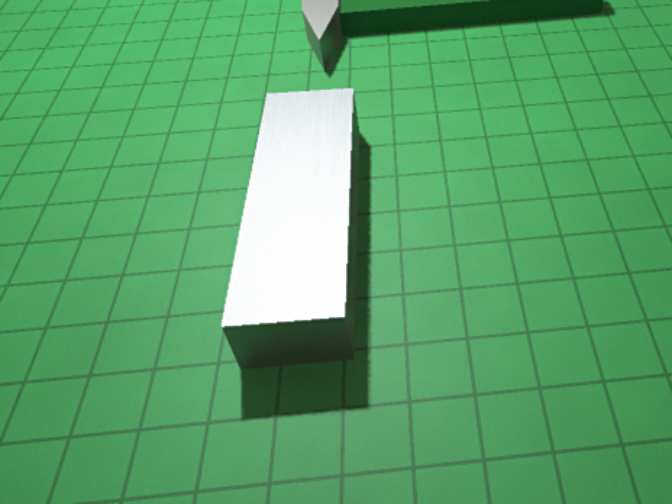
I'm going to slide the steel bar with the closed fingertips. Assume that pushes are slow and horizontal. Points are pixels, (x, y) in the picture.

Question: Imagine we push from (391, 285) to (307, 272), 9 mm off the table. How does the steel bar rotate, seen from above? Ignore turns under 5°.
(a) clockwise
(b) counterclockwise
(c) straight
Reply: a
